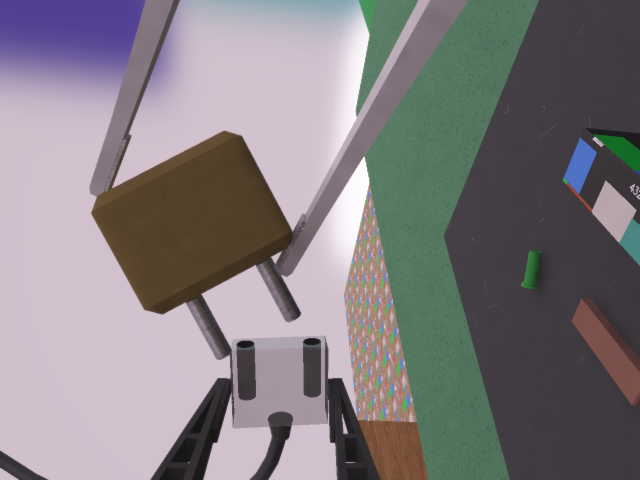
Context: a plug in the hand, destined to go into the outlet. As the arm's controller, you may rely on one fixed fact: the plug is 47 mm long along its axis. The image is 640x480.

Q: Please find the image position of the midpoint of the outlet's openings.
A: [278, 342]
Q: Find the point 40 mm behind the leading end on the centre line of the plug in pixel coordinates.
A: [180, 191]
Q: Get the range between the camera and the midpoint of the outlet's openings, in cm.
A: 16.3 cm
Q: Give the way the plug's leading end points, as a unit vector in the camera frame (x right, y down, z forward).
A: [0.47, 0.88, 0.06]
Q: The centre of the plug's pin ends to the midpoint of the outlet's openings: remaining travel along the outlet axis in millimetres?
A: 11 mm
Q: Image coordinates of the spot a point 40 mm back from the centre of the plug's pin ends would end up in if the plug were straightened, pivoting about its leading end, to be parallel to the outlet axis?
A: [255, 173]
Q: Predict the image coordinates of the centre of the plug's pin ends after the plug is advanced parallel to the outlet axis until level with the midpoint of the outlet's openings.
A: [261, 379]
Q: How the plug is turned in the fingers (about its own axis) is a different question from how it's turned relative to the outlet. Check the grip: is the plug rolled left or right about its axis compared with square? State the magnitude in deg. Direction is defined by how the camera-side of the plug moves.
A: Left, 14°
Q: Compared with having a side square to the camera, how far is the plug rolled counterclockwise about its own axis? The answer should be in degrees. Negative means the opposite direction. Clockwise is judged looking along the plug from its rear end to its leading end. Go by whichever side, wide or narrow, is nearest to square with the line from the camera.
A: -7
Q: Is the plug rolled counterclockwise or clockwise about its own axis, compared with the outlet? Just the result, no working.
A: Counterclockwise
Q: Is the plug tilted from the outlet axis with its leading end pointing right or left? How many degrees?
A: Right, 27°
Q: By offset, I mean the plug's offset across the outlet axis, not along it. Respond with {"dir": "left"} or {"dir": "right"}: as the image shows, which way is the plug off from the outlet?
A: {"dir": "left"}
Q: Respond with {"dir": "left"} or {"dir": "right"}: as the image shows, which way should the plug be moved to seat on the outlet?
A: {"dir": "right"}
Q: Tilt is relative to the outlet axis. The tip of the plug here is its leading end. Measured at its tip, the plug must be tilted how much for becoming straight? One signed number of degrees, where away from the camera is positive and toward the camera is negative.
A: +13°
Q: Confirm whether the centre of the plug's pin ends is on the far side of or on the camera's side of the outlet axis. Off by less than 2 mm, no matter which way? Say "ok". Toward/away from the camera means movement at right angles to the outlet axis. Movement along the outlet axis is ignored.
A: Camera's side
